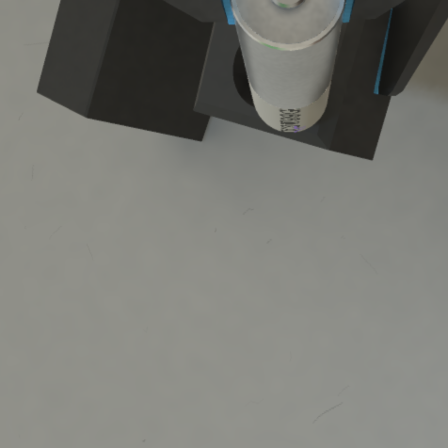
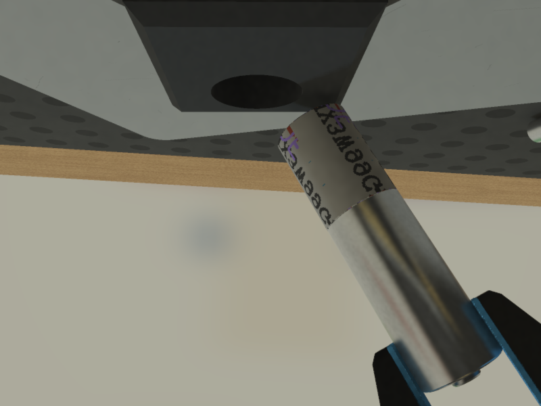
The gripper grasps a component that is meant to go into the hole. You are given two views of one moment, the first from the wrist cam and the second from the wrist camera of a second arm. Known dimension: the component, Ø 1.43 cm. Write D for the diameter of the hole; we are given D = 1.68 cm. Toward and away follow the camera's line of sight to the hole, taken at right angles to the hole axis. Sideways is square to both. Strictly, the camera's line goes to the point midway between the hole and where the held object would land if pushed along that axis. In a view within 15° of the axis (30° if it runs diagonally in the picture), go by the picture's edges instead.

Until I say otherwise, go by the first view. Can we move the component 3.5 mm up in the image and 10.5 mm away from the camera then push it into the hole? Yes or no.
No. Swing the component's tail end 14° down in the image and 26° away from the camera, pivoting on its tip. Then make that move, and push it straight in.

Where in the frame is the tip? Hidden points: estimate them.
(290, 95)

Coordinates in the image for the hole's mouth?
(267, 66)

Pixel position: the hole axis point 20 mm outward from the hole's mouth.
(208, 43)

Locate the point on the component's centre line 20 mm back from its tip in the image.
(289, 64)

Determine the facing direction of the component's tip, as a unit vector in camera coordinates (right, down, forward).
[-0.01, -0.01, 1.00]

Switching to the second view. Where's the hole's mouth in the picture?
(256, 93)

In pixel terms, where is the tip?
(310, 127)

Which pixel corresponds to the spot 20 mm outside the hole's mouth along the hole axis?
(257, 201)

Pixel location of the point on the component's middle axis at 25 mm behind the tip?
(379, 238)

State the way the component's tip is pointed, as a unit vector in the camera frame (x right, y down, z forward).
[-0.46, -0.83, 0.32]

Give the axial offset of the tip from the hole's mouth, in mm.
5.0 mm

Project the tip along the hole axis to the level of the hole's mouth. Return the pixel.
(309, 101)

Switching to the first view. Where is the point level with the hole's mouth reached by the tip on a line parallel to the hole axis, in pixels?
(303, 99)

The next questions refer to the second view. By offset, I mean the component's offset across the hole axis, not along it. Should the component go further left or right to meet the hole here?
left

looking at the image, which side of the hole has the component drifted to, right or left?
right
